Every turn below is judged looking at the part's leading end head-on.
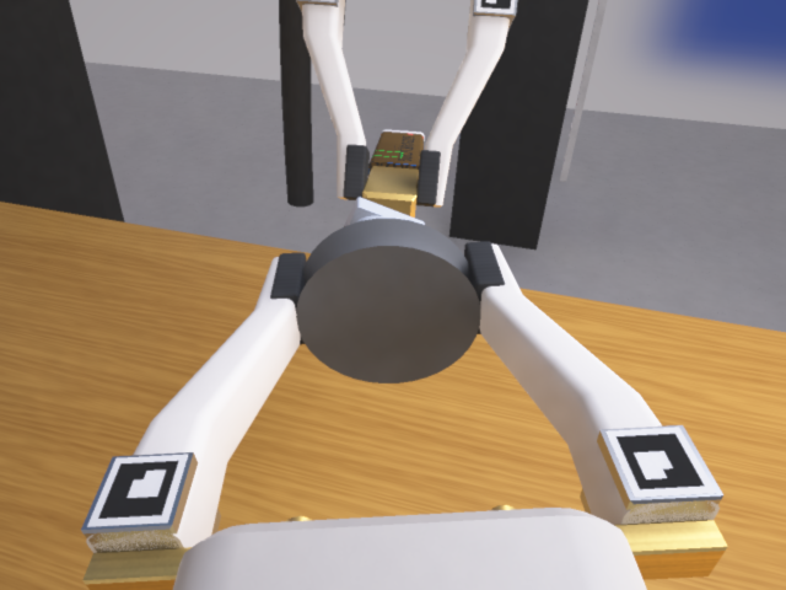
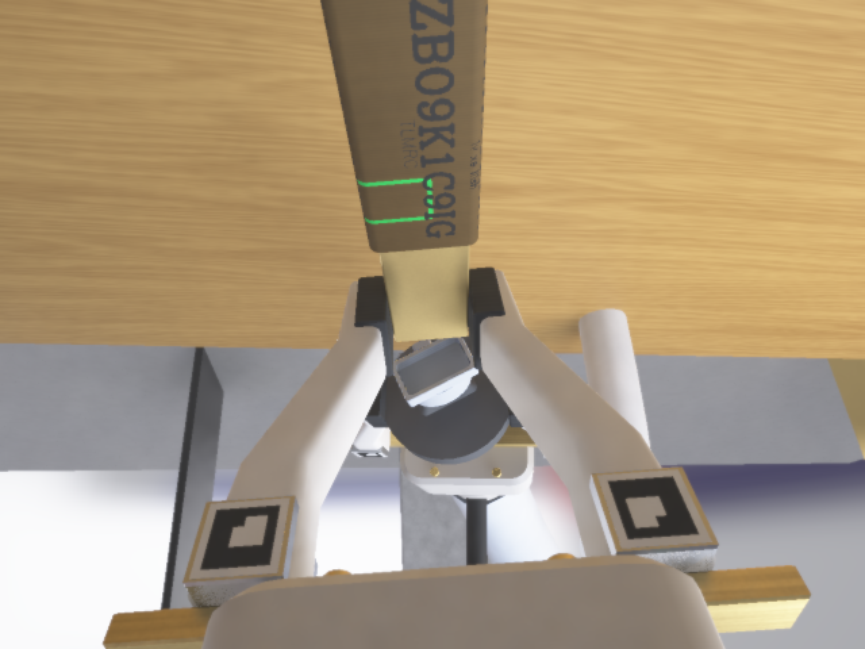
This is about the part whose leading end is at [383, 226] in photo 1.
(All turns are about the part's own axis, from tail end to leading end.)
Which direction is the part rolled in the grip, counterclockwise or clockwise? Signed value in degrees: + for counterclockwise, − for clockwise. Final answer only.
27
